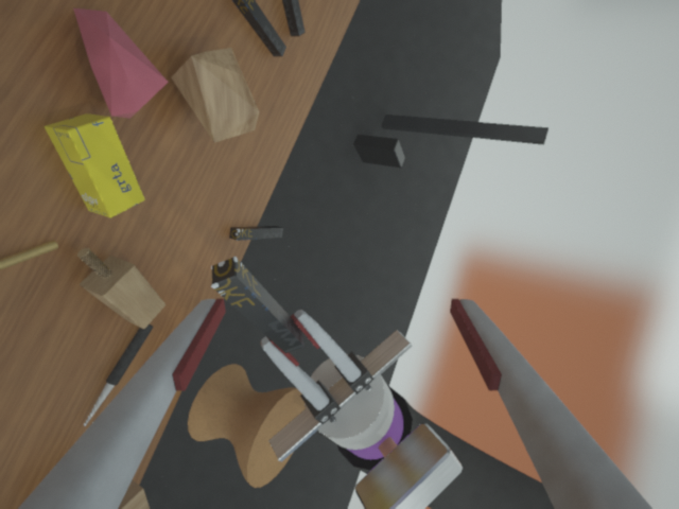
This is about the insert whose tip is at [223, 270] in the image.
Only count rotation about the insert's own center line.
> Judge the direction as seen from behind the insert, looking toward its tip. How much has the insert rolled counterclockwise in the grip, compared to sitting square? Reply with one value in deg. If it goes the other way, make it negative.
23
